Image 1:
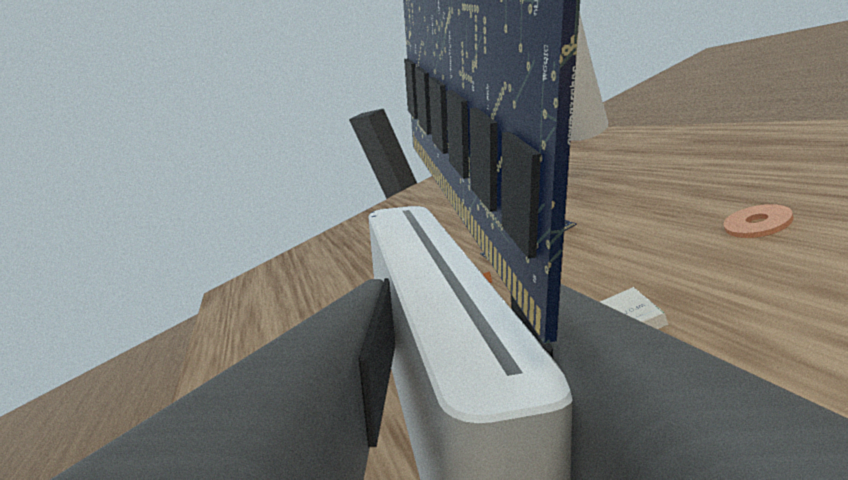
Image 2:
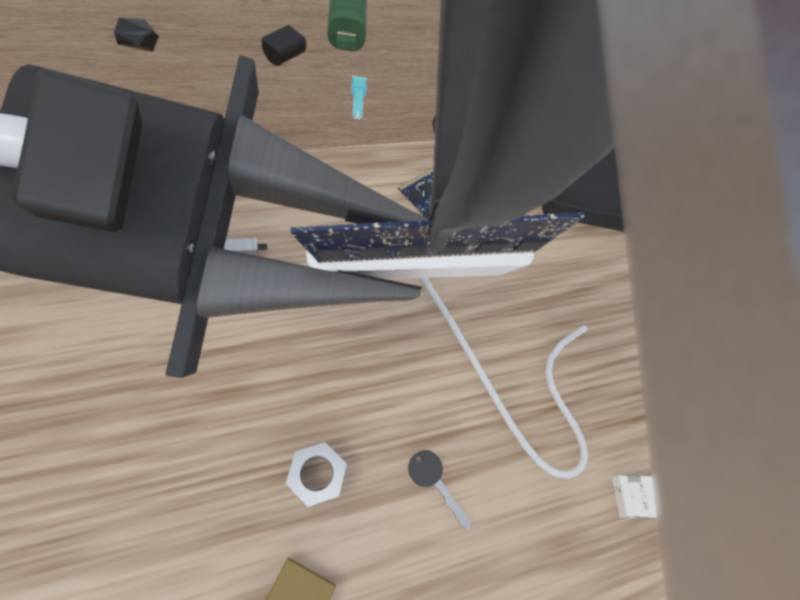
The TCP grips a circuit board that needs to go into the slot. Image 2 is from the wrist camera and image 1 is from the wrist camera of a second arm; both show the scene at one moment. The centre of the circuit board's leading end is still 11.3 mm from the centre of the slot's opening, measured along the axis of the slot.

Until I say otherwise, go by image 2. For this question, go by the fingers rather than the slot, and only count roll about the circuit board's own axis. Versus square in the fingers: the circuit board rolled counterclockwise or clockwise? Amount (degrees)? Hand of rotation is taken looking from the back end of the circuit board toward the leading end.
0 degrees
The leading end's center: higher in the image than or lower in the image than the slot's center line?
lower
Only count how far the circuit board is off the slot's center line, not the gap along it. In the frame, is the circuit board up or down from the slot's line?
It's down from the line in the frame.
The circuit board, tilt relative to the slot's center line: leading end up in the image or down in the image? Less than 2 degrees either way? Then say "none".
none
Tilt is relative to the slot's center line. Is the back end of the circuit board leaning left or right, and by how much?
Left, 8°
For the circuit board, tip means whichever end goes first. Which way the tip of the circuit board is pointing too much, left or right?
It points too much to the right.
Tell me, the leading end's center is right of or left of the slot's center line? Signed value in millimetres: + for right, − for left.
-3
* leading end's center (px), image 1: (458, 209)
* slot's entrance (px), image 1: (440, 261)
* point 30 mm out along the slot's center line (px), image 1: (432, 107)
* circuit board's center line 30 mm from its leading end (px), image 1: (453, 39)
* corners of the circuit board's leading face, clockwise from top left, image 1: (414, 150), (420, 149), (549, 333), (537, 335)
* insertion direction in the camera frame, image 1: [0.05, 0.95, 0.31]
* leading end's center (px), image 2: (426, 256)
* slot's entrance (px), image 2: (428, 253)
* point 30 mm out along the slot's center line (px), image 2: (446, 237)
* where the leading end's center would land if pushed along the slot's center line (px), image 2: (420, 261)
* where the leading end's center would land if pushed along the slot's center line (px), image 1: (460, 265)
